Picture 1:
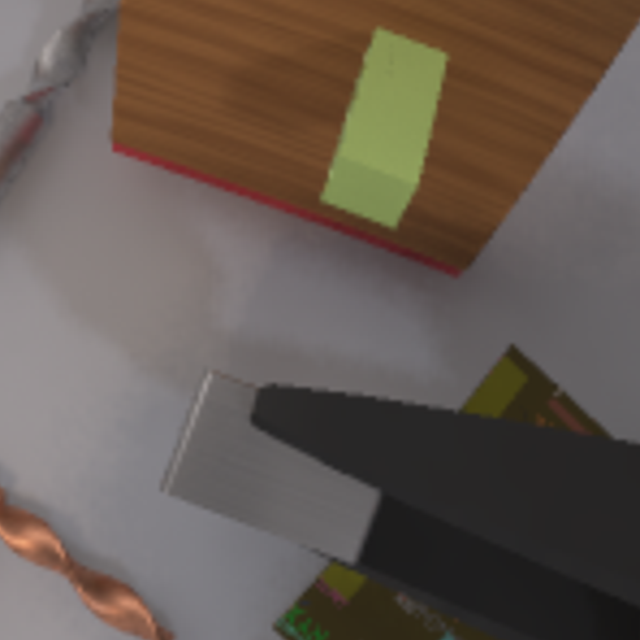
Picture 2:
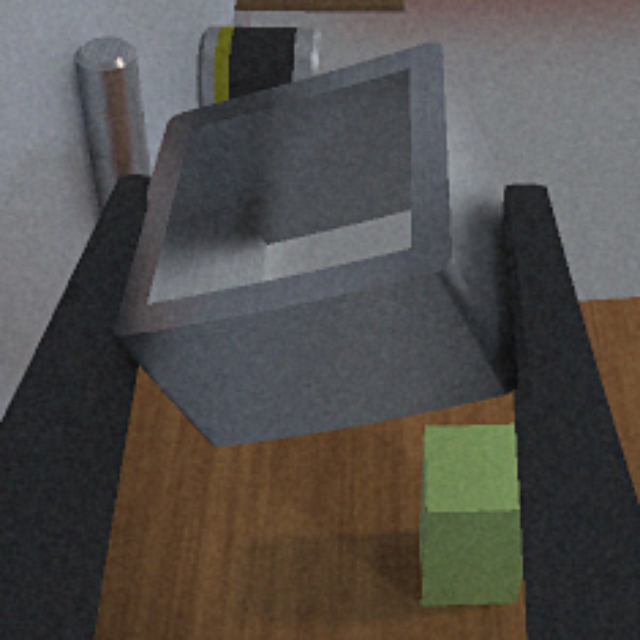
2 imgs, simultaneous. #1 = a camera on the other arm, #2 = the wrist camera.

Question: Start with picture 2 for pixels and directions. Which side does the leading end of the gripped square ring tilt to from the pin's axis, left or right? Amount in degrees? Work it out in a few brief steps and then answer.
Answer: Leading end at (362,303)
20 mm back along its center line: (286,182)
If it were straight, that would be at (360,174)
The difference has a component of 73.7 px left
At about 10.15 px/mm, that's 73.7 / 10.15 = 7.3 mm
Its tail end leans asin(7.3 / 20) = 21° that way, so its leading end points right
Final answer: right, 21°
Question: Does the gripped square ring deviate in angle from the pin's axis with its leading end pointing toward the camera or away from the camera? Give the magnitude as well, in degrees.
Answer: away, 1°
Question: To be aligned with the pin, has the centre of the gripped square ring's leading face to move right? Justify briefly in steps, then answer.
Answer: Leading end at (362,303), pin at (479,467)
Gap along the axis ≈ 35.9 mm
Pushed straight on, it lands at (366,468)
Its miss has a component of 113.0 px left
Scale that way ≈ 7.6 px/mm
Offset = 113.0 / 7.6 = 14.9 mm
Final answer: yes
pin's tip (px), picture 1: (367,193)
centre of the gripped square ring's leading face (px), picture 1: (293,405)
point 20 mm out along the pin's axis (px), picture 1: (340,288)
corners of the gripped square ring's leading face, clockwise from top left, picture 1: (204,367), (404,443), (366,437), (200,374)
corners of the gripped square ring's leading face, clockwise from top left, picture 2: (243,230), (499,164), (522,393), (207,450)
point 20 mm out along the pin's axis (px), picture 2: (489,384)
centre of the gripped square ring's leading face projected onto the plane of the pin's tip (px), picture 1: (346,235)
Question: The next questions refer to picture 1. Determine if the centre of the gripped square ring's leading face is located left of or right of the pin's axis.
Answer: left
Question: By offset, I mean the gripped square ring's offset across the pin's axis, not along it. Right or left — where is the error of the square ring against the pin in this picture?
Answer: Left
